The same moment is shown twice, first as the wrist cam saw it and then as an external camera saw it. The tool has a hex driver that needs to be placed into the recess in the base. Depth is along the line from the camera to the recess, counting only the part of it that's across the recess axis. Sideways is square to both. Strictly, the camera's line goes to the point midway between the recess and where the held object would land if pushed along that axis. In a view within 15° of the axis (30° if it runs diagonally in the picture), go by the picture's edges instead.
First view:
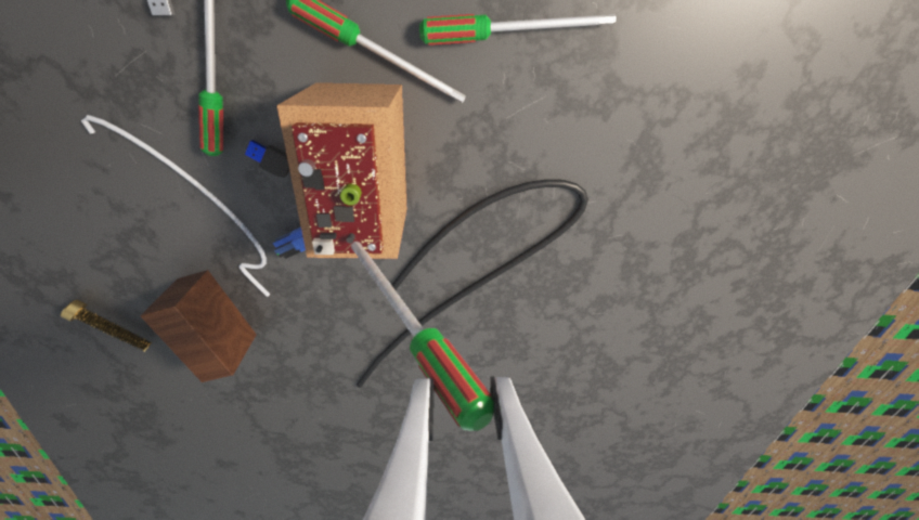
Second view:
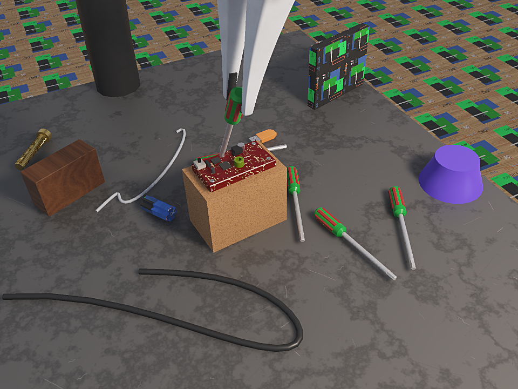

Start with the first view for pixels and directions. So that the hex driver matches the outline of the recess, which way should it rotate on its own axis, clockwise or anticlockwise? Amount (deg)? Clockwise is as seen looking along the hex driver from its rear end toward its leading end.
Can't tell exactly from this view: probably between 6° clockwise and 25° anticlockwise. A closer look or another angle would help.
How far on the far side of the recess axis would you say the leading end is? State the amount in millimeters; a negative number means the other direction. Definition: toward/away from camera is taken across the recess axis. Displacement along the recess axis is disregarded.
+16.9
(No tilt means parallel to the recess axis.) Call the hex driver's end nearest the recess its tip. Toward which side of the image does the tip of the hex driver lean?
Left
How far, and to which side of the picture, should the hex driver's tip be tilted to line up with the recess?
29° to the right
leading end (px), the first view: [355, 245]
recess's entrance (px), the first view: [349, 197]
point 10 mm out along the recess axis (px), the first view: [345, 204]
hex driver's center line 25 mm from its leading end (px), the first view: [372, 269]
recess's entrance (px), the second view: [238, 159]
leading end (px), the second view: [221, 155]
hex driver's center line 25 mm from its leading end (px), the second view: [224, 144]
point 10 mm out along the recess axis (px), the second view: [238, 151]
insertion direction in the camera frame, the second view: [0.02, 0.74, 0.67]
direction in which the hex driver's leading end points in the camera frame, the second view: [-0.19, 0.33, 0.92]
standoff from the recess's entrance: 17.1 mm
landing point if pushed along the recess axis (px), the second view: [222, 168]
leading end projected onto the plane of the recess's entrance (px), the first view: [360, 230]
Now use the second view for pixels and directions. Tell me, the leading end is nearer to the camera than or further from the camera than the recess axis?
nearer
